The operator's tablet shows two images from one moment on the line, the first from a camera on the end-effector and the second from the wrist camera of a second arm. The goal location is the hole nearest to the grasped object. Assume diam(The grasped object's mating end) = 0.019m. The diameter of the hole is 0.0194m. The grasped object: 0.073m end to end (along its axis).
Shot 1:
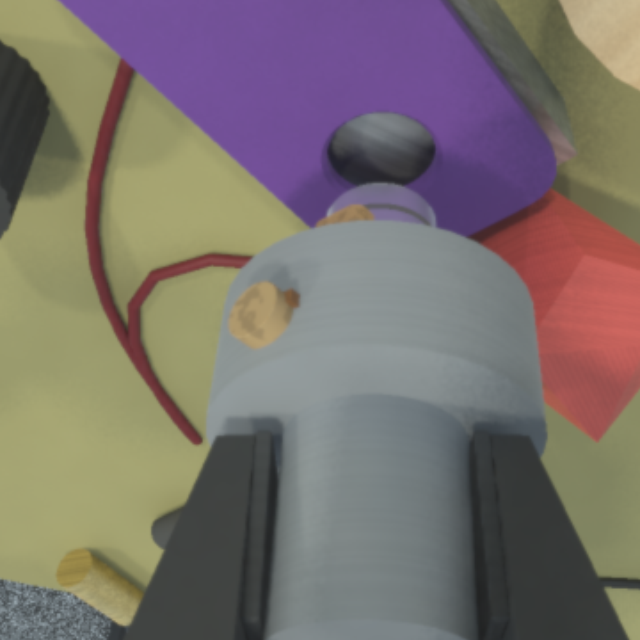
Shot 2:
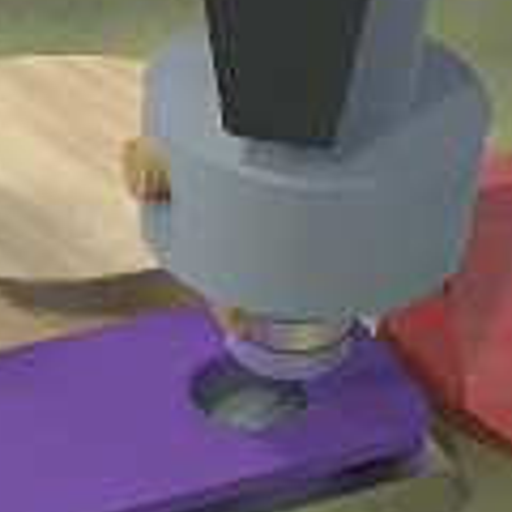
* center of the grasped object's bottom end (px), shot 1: (380, 221)
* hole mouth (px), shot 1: (381, 161)
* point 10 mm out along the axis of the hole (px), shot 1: (382, 200)
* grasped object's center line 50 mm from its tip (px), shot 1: (374, 484)
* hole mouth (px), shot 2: (251, 387)
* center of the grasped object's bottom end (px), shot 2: (287, 344)
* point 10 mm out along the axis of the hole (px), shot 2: (254, 335)
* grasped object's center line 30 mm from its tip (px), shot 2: (307, 177)
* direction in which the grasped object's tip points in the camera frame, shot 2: [-0.05, 0.69, 0.72]
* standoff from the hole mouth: 9 mm
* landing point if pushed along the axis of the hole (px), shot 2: (284, 393)
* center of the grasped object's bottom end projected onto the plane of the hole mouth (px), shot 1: (379, 184)

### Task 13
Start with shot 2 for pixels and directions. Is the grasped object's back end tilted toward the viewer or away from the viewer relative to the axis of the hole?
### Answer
toward

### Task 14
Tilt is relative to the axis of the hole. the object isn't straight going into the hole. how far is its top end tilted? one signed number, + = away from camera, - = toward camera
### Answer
-2°

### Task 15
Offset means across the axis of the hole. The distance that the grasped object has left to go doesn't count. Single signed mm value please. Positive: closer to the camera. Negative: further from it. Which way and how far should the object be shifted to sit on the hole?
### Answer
-1

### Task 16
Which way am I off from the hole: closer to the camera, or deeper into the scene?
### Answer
Closer to the camera.

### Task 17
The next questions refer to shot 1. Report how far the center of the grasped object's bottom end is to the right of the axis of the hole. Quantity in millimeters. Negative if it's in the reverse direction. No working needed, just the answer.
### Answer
0
